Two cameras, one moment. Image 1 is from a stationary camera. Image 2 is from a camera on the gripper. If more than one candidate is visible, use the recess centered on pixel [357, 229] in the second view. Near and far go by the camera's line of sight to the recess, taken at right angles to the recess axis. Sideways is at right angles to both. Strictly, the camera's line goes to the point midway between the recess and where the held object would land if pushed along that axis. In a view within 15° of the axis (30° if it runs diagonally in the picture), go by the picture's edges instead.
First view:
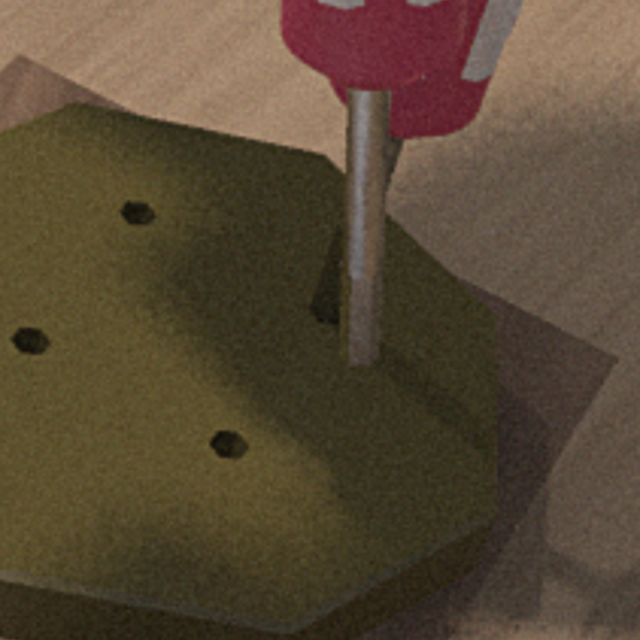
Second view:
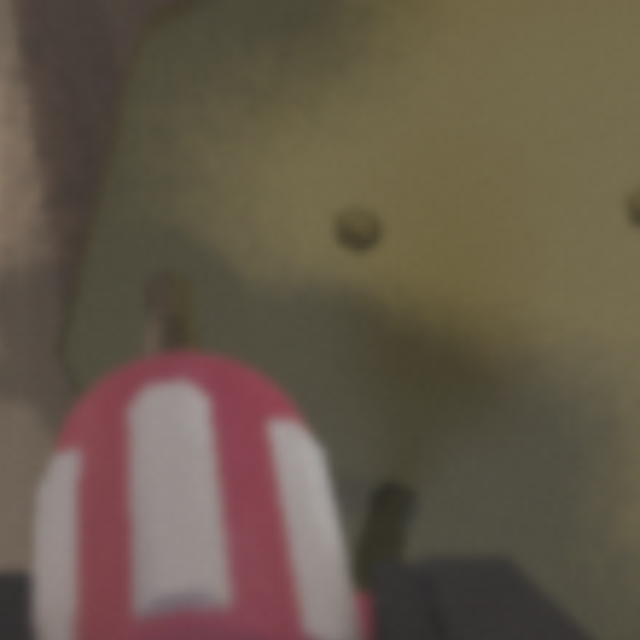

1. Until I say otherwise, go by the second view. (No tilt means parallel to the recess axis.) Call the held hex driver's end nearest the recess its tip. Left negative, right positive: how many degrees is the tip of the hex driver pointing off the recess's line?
-10°
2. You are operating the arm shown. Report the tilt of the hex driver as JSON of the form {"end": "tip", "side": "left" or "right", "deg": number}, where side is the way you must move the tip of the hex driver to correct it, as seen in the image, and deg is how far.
{"end": "tip", "side": "right", "deg": 10}
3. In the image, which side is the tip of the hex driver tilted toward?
Left
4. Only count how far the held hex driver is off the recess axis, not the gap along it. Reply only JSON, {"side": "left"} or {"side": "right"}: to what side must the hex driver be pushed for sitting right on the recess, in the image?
{"side": "right"}
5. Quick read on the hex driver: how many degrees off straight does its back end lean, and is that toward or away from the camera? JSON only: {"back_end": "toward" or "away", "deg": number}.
{"back_end": "toward", "deg": 8}
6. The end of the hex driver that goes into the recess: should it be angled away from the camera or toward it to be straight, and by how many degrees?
Toward the camera, 8°
